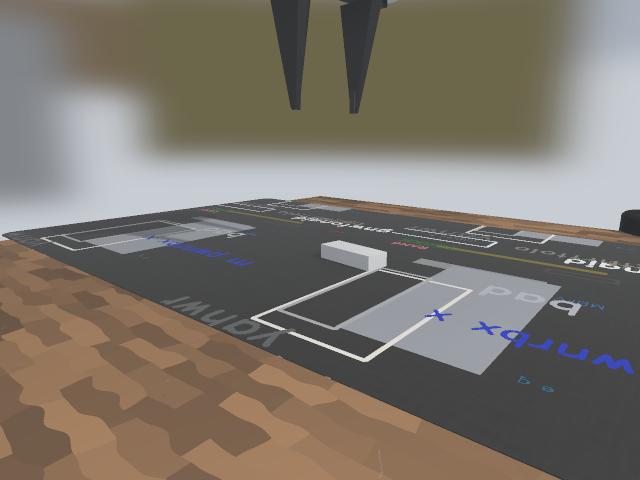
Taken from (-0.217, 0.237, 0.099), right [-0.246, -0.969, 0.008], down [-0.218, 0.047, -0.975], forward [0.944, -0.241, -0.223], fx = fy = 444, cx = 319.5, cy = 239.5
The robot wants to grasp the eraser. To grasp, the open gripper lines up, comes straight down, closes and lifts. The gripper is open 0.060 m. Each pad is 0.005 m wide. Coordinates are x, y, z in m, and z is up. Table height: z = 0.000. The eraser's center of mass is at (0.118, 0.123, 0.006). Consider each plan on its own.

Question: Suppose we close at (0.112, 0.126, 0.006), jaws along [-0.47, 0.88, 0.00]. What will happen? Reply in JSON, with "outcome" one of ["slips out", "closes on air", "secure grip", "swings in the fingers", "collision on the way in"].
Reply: {"outcome": "secure grip"}

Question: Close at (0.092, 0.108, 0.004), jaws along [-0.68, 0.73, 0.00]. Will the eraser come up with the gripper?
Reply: No

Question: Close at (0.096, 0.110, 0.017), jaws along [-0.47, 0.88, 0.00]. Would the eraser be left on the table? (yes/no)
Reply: yes
